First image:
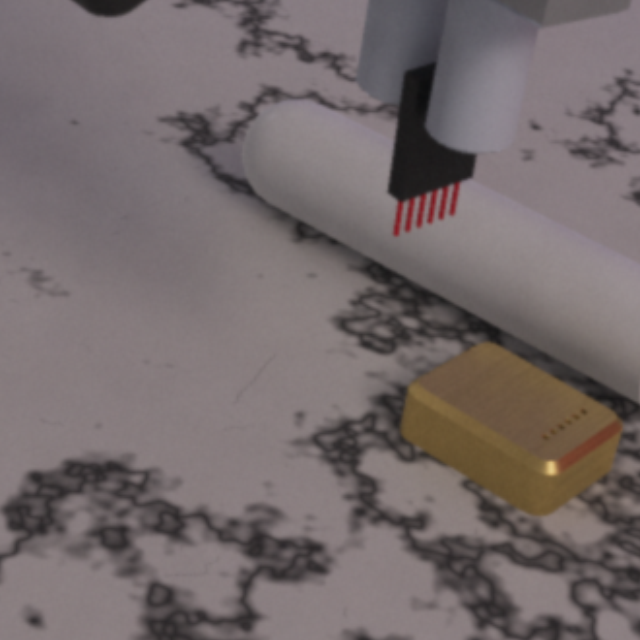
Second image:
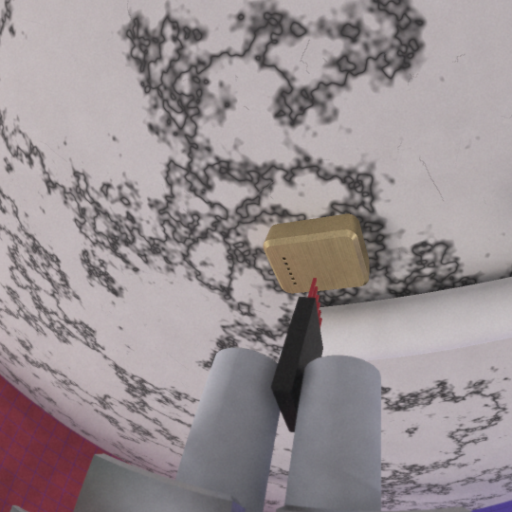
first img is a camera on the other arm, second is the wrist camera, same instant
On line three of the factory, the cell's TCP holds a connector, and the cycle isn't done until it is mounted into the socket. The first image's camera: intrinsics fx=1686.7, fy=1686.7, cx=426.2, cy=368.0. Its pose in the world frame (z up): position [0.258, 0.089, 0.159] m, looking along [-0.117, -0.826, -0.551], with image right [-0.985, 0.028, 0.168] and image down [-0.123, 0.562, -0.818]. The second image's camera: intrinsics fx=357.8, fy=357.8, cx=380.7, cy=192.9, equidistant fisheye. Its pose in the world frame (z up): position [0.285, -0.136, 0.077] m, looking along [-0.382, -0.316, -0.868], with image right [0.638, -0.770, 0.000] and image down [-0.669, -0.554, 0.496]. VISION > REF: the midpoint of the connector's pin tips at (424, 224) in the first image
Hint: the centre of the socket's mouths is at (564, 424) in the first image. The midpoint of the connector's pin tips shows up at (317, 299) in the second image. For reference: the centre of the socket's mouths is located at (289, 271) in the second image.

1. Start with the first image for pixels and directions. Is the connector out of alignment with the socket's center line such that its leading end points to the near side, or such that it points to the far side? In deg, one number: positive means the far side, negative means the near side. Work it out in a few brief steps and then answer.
If it were straight, the connector would be seen about 61° from end-on
It's seen about 57° from end-on
Its tail end leans 61 - 57 = 4° to the near side, so its leading end points to the far side
=> 4
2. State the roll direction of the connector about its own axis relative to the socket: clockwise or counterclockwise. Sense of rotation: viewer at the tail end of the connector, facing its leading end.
clockwise
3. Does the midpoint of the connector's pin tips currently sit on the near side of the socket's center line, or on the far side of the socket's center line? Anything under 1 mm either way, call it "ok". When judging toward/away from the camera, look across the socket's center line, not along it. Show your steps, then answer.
The first image: leading end at (424, 224), socket at (564, 424)
The second image: leading end at (317, 299), socket at (289, 271)
Let g be the gap along the axis, d the offset away from the first image's camera, and s the offset to the right in the first image
s ≈ -32.6 mm
In the first image it looks 26.8 mm out along the axis: 0.83 g + 0.56 d + 0.03 s = 26.8
In the second image it looks 8.3 mm across the axis (right is positive): 0.87 d - 0.49 s = 8.3
Solving: g = 39.4 mm, d = -8.8 mm
=> near side
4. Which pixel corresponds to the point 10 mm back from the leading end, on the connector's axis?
(432, 175)
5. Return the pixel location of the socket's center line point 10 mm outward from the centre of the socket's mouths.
(576, 380)
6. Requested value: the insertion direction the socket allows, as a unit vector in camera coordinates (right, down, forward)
[-0.17, 0.82, 0.55]
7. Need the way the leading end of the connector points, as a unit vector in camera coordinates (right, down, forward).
[-0.13, 0.78, 0.61]
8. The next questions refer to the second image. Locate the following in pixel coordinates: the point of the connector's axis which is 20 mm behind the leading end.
(301, 366)
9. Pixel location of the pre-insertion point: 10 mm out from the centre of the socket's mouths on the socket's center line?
(284, 290)
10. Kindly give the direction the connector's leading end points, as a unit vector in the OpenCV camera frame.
[0.03, -0.43, 0.90]
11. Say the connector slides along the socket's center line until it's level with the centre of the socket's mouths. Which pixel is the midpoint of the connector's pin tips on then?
(335, 209)
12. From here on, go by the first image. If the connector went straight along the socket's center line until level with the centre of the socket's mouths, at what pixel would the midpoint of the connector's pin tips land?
(388, 410)
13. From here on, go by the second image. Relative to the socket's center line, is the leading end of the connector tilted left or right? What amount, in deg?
3° right
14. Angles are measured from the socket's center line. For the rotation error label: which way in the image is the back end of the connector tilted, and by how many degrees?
Left, 3°
